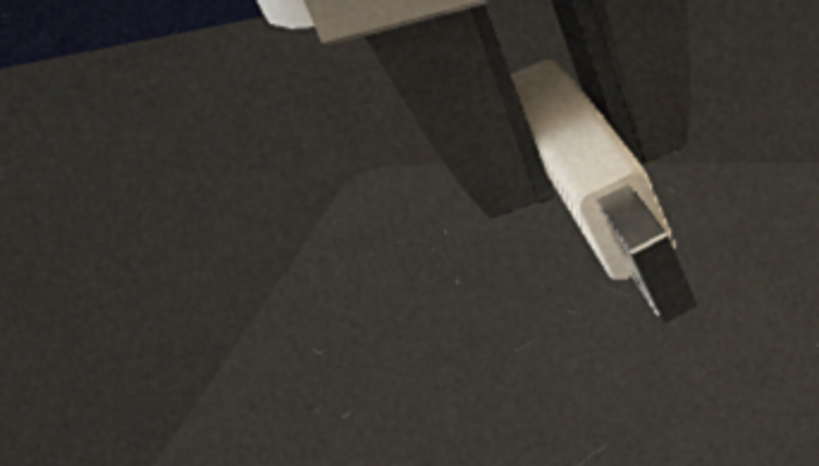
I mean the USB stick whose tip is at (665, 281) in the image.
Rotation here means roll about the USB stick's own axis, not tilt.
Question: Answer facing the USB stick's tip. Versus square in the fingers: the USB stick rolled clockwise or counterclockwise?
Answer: counterclockwise
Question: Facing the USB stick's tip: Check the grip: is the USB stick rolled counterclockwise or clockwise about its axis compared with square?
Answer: counterclockwise
